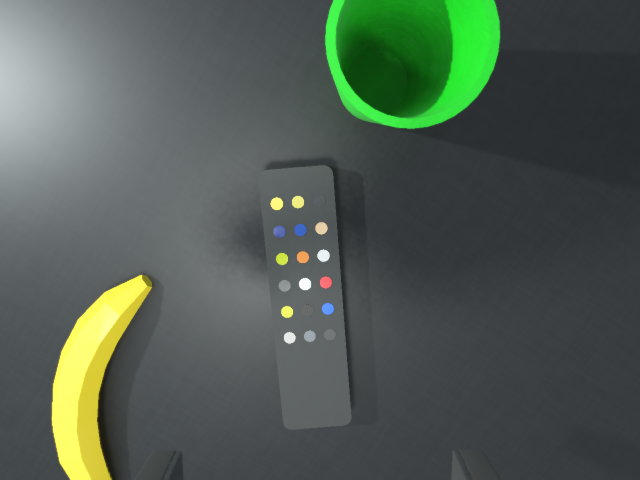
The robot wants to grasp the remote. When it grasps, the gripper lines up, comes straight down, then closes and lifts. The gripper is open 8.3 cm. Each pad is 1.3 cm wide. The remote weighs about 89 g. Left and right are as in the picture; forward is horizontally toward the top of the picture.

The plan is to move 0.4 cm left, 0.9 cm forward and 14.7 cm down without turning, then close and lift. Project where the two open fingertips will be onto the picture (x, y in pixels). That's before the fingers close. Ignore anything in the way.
[240, 302] and [379, 302]

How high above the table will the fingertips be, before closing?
1.1 cm

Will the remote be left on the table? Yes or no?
No
